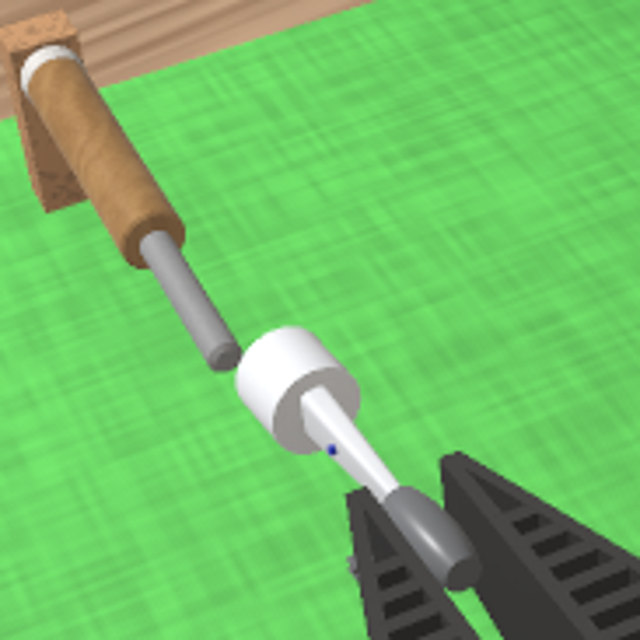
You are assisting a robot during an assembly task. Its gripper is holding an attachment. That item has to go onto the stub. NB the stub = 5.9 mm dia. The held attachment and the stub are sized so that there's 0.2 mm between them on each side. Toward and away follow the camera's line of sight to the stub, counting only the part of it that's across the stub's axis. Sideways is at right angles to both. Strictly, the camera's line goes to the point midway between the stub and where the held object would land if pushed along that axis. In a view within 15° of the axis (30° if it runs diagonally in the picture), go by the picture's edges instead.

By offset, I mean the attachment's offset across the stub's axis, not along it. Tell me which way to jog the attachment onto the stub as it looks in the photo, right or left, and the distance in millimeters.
Left, 6.2 millimeters
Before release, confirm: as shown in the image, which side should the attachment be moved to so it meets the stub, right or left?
Left
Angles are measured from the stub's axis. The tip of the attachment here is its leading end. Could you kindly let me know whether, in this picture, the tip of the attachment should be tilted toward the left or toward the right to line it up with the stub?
The tip should be tilted toward the right.
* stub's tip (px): [227, 361]
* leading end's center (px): [278, 368]
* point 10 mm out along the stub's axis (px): [249, 397]
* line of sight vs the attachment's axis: 42°
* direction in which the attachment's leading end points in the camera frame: [-0.49, -0.40, 0.78]
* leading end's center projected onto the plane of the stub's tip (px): [266, 349]
